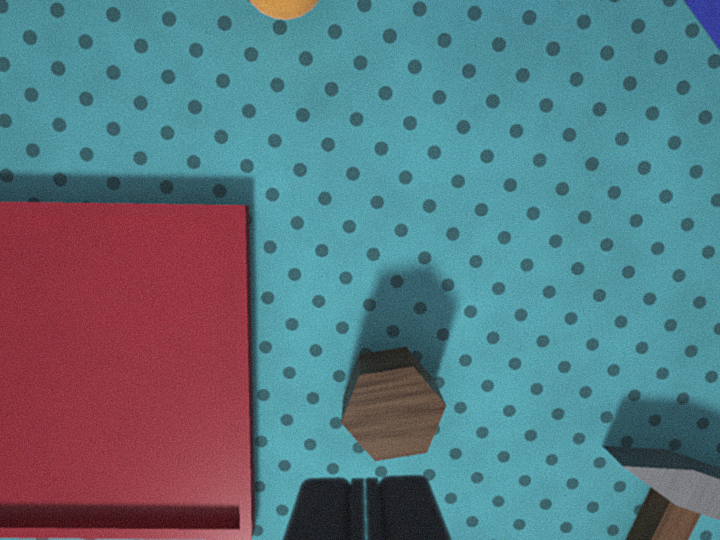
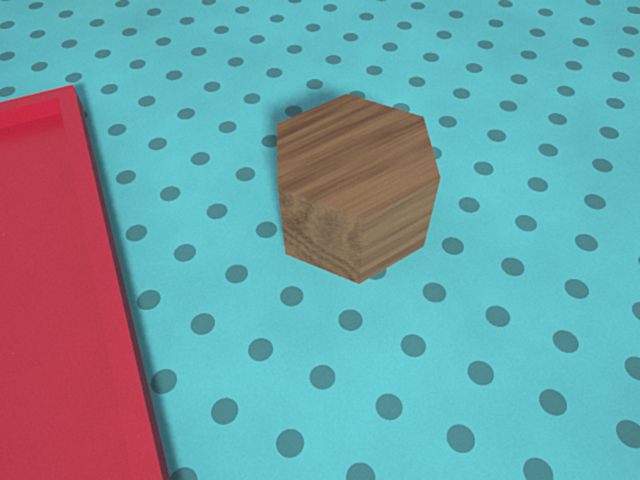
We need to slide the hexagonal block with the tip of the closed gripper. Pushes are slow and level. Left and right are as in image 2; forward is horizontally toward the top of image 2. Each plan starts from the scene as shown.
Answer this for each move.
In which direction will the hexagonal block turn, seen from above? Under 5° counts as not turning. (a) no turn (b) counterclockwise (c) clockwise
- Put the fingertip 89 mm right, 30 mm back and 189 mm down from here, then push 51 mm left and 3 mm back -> b
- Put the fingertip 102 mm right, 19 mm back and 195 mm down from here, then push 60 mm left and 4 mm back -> b
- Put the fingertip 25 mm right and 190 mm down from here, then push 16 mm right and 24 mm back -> c
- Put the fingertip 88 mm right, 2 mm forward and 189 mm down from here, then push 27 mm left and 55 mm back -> c
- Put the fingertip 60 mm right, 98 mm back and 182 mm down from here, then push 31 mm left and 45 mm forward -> c
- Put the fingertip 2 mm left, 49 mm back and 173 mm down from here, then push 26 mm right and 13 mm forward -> c
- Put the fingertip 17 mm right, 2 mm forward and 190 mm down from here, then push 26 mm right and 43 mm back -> c
